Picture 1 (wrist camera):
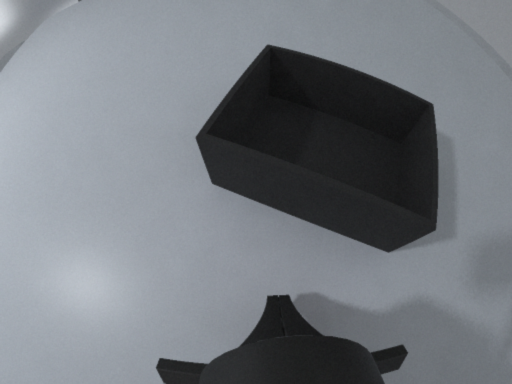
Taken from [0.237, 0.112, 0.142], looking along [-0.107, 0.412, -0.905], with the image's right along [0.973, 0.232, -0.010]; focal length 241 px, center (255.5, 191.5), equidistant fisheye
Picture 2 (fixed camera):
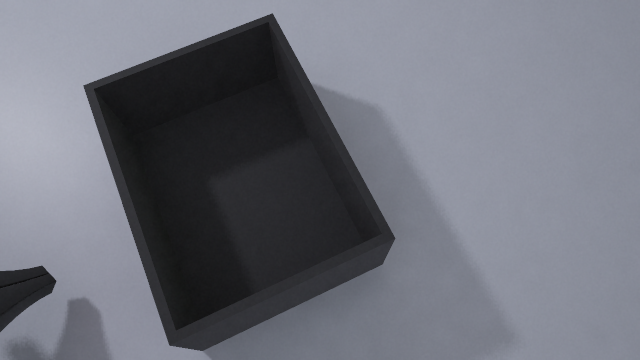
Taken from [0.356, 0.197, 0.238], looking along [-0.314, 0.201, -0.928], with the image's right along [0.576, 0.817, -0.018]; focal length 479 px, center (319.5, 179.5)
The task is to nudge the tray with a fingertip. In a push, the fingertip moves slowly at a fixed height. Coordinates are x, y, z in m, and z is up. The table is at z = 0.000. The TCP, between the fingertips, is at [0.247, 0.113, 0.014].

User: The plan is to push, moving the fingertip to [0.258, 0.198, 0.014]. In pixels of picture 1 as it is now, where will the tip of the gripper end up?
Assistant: [322, 164]

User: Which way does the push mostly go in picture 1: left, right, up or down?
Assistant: up

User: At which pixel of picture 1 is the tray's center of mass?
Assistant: [328, 144]

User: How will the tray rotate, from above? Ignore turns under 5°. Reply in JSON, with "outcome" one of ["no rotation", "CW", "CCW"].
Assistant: {"outcome": "no rotation"}
